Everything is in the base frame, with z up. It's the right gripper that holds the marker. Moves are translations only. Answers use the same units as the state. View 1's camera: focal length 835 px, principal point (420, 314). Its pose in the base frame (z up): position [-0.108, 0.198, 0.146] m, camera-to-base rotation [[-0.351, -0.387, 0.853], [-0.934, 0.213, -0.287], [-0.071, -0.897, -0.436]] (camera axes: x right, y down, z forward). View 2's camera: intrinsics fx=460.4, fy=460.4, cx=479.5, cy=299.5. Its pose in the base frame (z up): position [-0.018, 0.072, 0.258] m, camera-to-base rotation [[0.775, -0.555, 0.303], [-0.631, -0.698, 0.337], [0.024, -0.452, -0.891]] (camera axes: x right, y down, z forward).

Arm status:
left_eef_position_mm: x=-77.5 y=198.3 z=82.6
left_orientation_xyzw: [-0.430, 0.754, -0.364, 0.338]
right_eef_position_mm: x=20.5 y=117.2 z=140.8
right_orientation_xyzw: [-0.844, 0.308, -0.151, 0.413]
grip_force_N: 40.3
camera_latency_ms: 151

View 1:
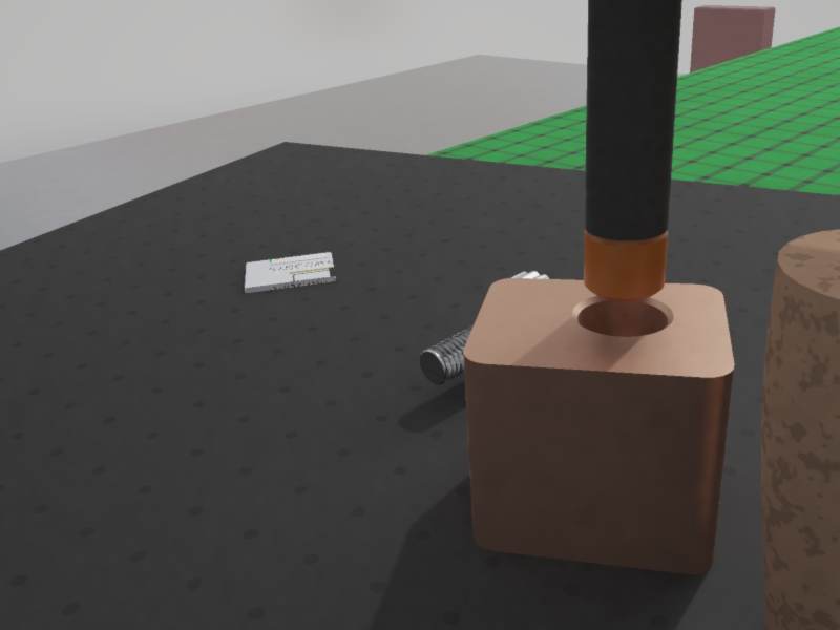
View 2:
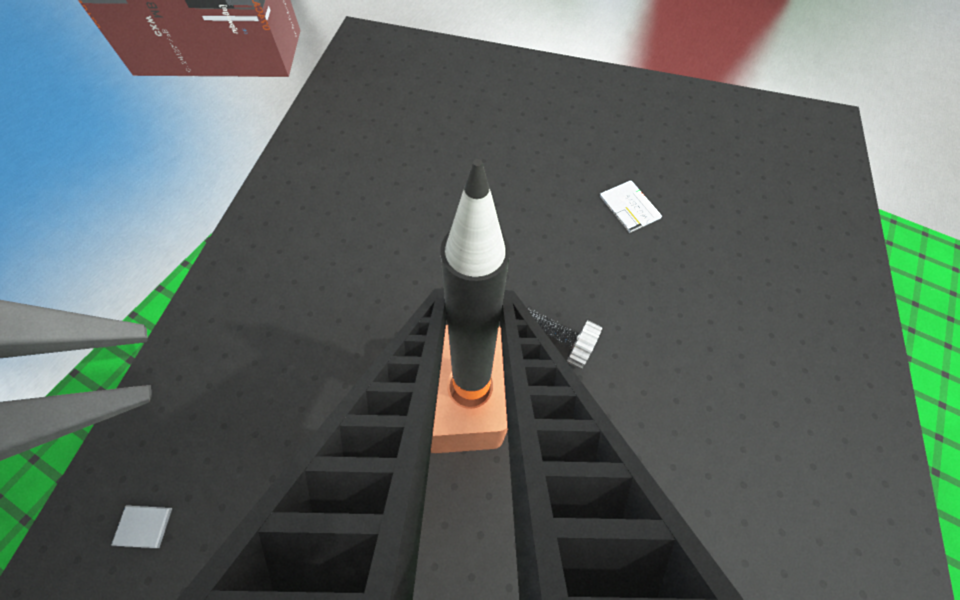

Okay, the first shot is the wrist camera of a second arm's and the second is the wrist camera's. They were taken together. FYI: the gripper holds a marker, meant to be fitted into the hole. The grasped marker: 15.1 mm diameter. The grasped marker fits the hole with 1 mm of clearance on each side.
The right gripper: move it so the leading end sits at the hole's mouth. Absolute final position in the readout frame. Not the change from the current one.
x=20.0 y=117.5 z=135.2
